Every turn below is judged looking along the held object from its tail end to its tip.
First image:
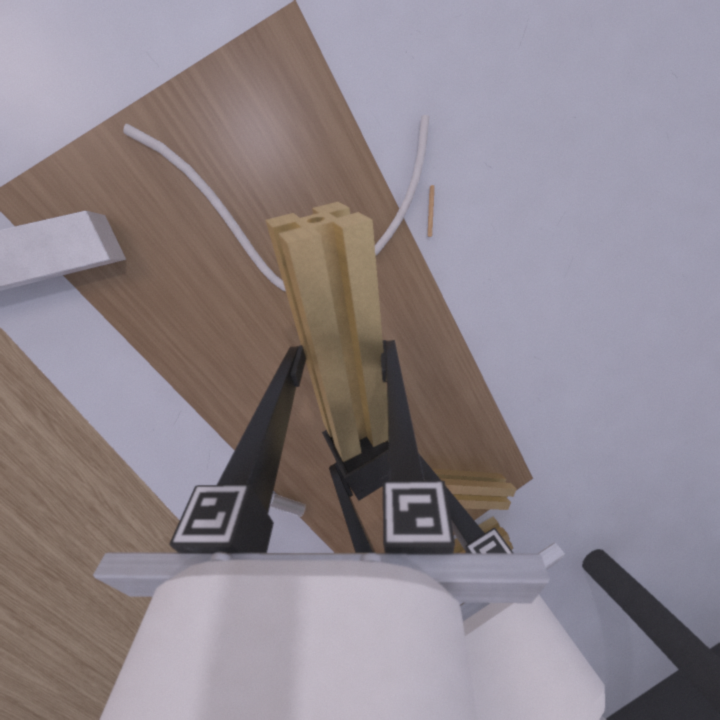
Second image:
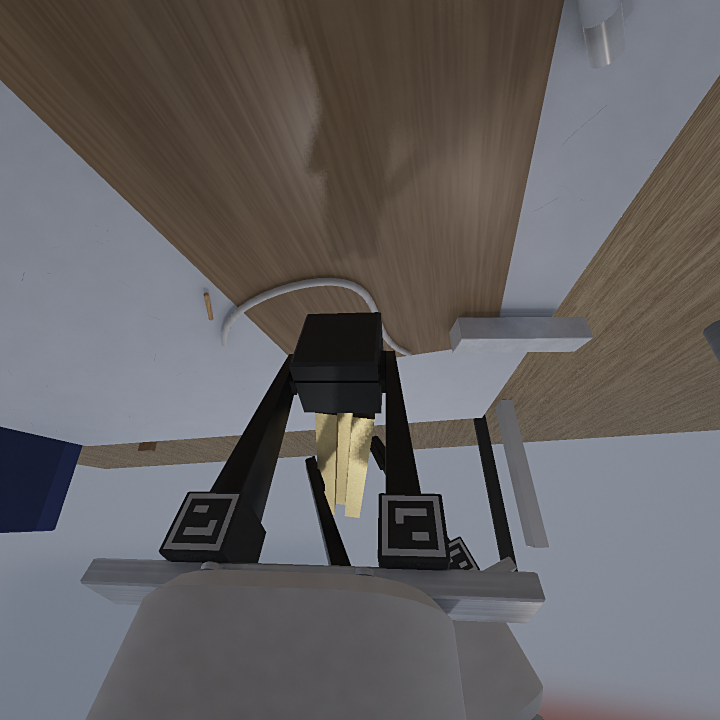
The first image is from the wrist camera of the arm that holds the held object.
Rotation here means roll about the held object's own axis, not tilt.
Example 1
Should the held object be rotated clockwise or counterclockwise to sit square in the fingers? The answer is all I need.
Clockwise
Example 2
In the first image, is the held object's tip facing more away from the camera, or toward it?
Away
